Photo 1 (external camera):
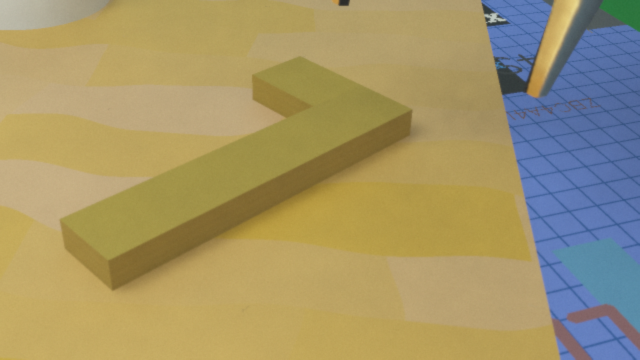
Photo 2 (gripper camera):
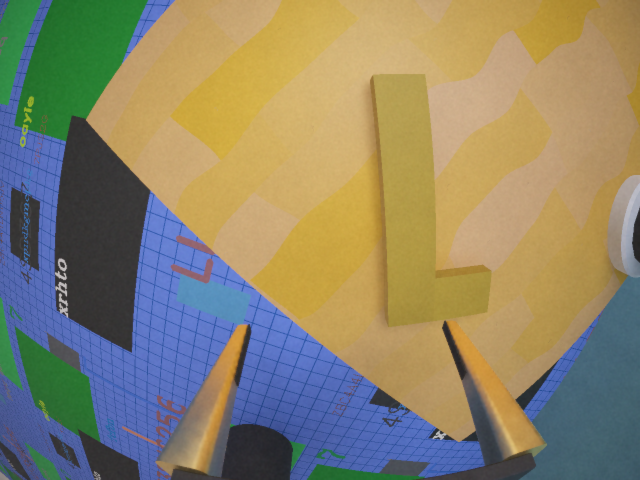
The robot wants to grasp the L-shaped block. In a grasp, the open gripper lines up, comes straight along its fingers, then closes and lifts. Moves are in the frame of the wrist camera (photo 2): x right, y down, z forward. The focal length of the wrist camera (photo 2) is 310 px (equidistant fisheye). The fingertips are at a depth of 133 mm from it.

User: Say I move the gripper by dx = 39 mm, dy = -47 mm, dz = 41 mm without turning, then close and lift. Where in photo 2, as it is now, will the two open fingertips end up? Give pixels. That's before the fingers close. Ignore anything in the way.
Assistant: (334, 226) and (476, 226)

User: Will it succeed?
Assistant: Yes.

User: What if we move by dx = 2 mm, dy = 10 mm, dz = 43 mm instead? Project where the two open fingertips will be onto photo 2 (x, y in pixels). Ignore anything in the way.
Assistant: (270, 324) and (418, 322)

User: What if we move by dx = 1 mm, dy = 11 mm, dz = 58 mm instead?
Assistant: (273, 318) and (410, 316)
